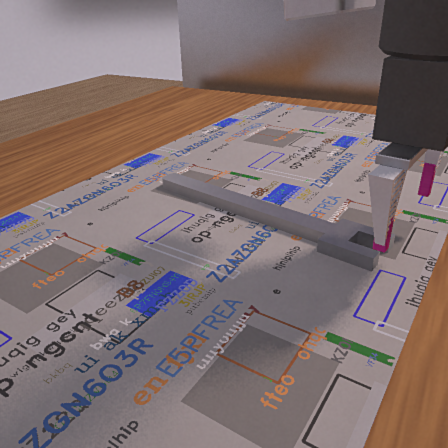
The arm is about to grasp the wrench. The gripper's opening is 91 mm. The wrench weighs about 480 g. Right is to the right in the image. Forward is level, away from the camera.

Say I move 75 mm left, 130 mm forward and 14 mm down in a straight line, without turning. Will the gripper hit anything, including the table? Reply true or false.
false
